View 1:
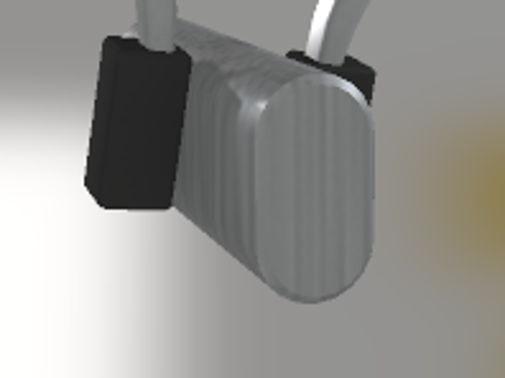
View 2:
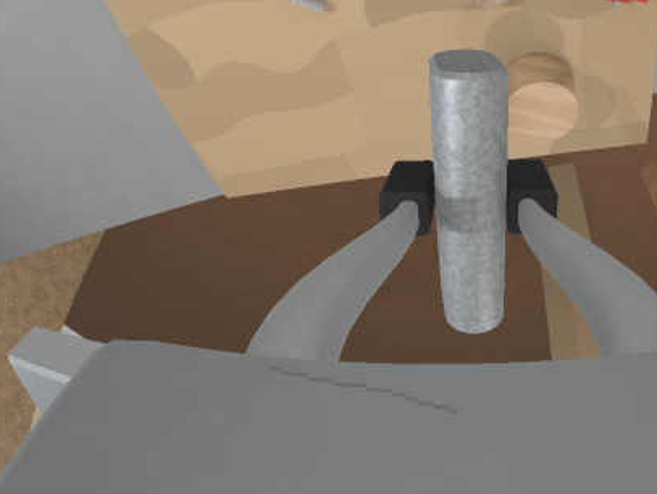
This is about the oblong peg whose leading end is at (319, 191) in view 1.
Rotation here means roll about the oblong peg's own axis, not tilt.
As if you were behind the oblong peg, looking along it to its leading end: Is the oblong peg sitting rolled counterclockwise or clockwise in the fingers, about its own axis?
clockwise
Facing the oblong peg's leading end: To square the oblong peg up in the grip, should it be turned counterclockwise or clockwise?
clockwise
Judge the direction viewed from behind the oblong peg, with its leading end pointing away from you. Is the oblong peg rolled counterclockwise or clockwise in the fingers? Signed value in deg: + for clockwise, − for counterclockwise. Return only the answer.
+7
